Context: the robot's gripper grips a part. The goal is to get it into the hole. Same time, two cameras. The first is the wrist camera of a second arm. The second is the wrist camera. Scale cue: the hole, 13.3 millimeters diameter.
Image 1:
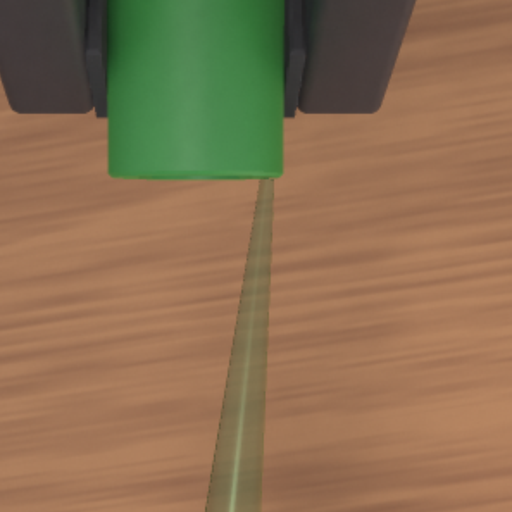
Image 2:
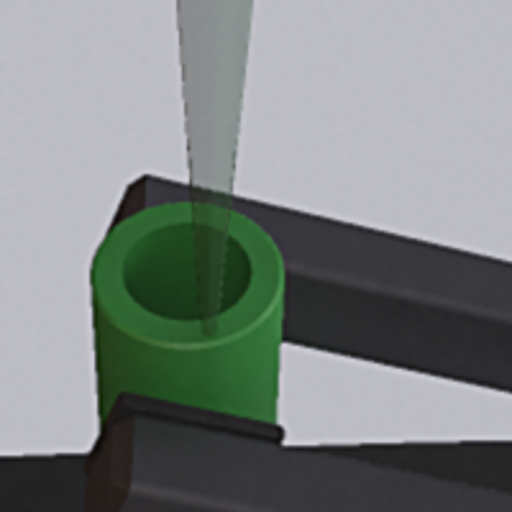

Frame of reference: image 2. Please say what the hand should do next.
Tilt the part's back end 5.7° nearer to the camera, pivoting on its tip. Move the part 2.2 mm to the left and 8.1 mm further from the camera. Then slide it straight in.
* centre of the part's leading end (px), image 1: (267, 179)
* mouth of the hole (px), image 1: (195, 177)
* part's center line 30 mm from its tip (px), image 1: (240, 442)
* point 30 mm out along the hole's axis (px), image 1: (195, 438)
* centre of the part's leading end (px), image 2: (208, 330)
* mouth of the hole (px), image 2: (186, 270)
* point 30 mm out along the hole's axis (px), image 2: (185, 56)
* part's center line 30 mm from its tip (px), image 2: (213, 94)
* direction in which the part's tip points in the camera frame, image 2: [-0.01, 0.76, 0.65]
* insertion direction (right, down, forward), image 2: [0.00, 0.69, 0.72]
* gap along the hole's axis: 0.2 mm
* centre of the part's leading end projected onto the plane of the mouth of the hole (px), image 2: (208, 332)
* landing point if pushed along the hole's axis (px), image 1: (267, 176)
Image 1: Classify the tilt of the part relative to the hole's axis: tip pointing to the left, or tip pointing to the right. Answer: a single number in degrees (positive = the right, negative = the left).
+5.7
